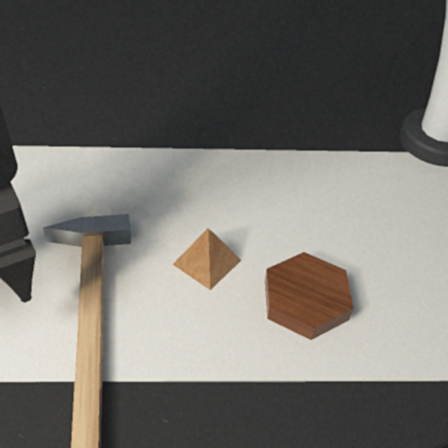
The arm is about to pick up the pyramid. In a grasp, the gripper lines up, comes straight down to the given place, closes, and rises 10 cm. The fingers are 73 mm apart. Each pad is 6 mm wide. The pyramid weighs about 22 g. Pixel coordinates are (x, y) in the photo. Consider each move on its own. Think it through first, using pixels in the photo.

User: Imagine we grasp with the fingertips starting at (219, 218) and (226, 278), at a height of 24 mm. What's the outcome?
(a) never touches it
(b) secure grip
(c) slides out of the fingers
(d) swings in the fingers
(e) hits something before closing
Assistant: Way in: clear.
The fingers overlap it by 9 mm from their tips.
They meet a corner or a slope.
That's too steep for friction to hold.
Answer: c

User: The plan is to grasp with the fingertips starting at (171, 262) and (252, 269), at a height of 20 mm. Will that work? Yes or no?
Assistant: Way in: clear.
The fingers overlap it by 3 mm from their tips.
They meet a corner or a slope.
That's too steep for friction to hold.
Answer: No
